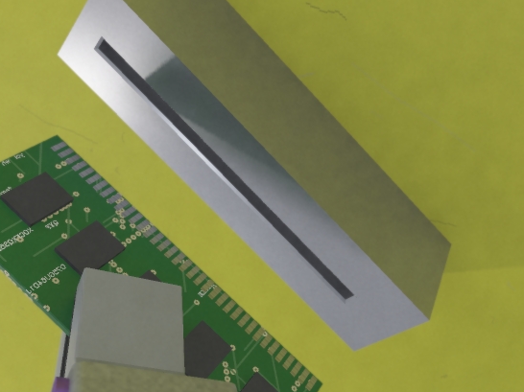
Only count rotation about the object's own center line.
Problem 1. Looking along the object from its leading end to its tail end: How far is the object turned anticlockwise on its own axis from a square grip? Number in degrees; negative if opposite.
3
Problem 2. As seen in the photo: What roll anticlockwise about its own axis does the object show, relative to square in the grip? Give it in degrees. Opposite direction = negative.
-3
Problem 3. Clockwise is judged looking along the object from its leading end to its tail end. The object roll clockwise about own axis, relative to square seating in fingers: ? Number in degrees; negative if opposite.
-3
